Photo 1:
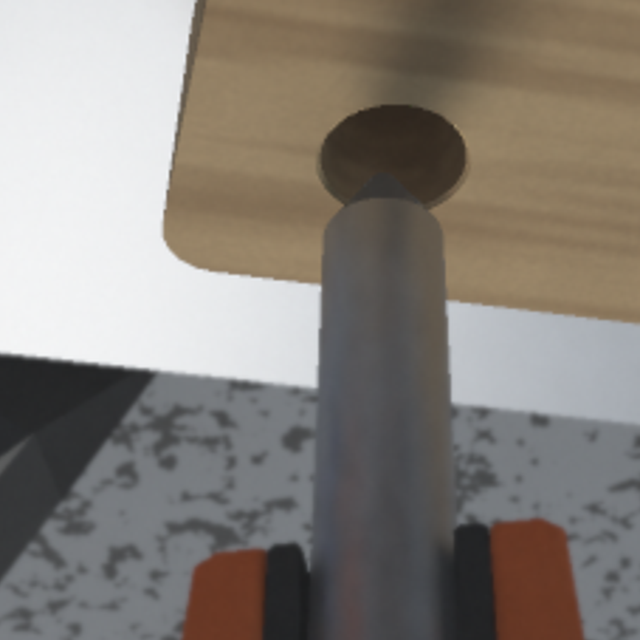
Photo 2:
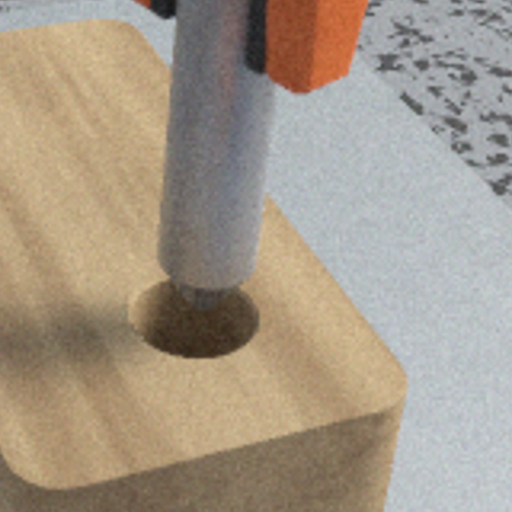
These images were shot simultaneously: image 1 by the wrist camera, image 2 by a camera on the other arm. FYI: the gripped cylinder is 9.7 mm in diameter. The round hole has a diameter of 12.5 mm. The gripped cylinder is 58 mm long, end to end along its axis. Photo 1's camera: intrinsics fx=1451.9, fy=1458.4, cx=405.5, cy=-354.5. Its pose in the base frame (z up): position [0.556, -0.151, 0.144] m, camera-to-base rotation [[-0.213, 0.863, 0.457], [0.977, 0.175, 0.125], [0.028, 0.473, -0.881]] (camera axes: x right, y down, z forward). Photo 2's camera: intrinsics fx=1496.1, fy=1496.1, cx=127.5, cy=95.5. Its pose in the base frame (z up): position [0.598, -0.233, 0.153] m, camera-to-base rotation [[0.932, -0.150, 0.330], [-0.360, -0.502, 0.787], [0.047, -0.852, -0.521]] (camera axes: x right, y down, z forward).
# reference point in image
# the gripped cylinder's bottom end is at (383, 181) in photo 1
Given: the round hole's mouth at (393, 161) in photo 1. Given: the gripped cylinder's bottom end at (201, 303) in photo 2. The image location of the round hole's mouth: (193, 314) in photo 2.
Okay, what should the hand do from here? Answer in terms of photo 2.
It's lined up and straight, so push it straight in.

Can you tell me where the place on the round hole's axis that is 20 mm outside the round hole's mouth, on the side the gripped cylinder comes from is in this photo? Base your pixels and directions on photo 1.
(399, 378)

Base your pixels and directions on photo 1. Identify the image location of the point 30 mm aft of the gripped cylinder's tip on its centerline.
(385, 549)

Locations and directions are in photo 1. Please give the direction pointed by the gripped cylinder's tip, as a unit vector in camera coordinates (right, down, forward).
[-0.02, -0.47, 0.88]

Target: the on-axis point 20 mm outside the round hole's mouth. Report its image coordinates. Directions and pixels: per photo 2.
(208, 147)

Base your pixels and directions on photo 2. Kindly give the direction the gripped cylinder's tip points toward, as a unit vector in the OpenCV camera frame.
[-0.05, 0.85, 0.53]

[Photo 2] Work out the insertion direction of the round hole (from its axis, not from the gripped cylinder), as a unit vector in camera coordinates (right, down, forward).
[-0.05, 0.85, 0.52]

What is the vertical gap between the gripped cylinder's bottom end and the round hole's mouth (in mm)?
1.9 mm

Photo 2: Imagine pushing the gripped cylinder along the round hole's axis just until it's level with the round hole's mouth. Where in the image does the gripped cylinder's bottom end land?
(200, 319)

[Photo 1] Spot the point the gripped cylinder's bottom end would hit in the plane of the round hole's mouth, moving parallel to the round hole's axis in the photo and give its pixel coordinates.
(382, 163)

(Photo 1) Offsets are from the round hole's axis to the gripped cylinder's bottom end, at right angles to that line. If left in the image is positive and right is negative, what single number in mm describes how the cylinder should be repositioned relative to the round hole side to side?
-0.9 mm

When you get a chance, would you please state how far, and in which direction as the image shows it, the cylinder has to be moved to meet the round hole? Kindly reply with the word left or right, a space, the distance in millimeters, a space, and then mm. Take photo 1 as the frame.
right 0.9 mm
